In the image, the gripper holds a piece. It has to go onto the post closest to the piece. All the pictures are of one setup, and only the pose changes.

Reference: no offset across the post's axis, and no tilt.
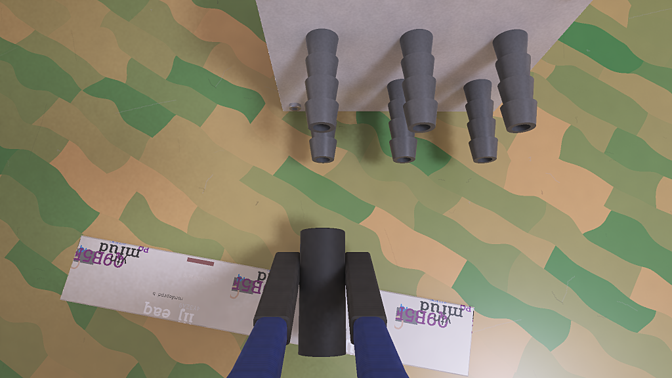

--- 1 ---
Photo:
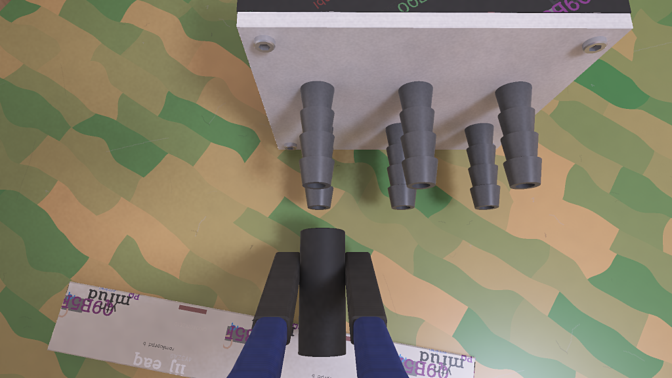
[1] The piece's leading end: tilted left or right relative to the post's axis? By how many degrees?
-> 0 degrees
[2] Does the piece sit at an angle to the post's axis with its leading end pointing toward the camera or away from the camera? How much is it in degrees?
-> 0 degrees
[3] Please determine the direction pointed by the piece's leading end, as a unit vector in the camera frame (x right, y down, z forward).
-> [0.00, -0.97, 0.26]

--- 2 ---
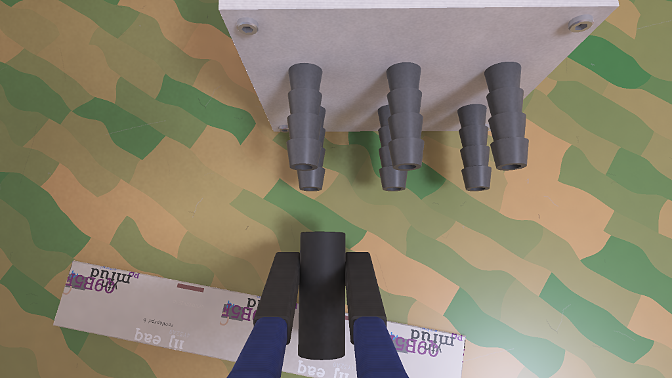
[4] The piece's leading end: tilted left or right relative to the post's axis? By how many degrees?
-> 0 degrees
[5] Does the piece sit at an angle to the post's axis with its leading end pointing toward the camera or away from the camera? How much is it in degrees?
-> 3 degrees toward
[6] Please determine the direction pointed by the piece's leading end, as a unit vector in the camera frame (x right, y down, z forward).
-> [0.01, -0.99, 0.17]

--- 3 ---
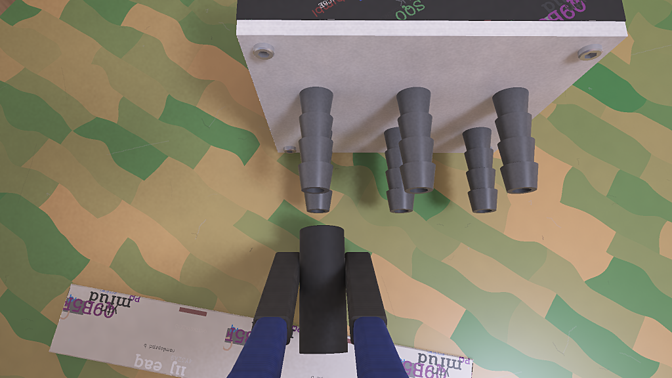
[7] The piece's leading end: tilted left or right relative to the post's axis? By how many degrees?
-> 1 degree left
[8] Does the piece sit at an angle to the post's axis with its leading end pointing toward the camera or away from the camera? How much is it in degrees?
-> 4 degrees away
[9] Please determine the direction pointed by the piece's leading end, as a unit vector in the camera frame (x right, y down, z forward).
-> [-0.02, -0.95, 0.32]
